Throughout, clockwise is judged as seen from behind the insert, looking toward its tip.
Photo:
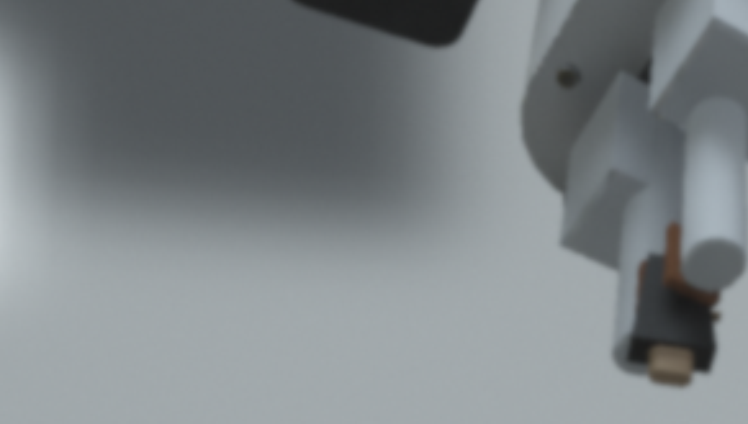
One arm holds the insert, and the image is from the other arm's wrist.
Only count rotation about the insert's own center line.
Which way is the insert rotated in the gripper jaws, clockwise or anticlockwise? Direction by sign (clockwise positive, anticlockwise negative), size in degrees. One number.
20
